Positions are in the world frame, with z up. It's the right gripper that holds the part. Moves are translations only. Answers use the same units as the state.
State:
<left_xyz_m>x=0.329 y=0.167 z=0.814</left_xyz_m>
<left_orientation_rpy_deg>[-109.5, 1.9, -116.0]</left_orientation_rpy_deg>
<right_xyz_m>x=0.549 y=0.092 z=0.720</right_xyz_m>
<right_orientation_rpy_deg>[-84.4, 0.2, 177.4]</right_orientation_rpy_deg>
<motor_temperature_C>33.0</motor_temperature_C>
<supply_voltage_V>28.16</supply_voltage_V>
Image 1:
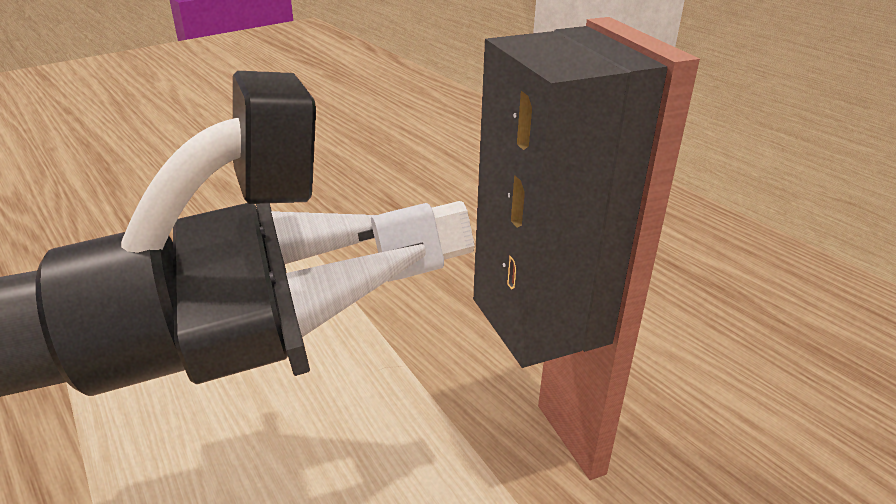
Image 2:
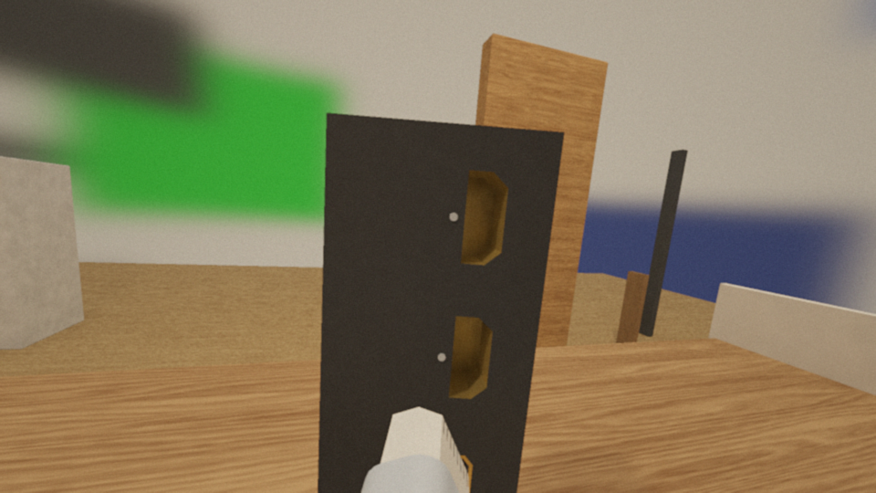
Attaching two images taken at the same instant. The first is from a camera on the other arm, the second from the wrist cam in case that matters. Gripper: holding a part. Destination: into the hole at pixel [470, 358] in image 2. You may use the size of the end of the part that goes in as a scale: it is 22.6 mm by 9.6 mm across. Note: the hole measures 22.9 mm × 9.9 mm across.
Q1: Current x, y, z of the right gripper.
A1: x=0.549 y=0.092 z=0.720
